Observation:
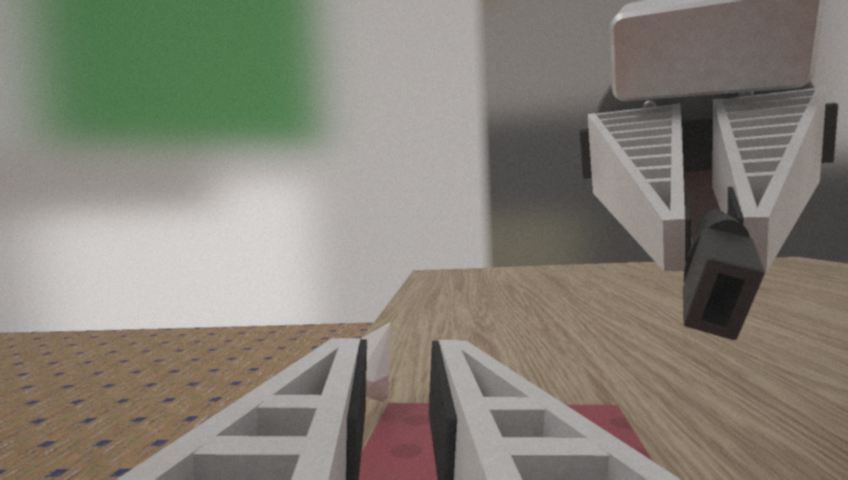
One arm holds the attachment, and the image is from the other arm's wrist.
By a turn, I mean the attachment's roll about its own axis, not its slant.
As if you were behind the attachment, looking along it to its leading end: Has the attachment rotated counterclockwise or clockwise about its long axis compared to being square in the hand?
Counterclockwise
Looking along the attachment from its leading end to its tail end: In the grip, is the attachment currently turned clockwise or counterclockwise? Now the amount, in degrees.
16° clockwise
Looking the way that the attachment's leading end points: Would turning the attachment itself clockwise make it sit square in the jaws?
Yes
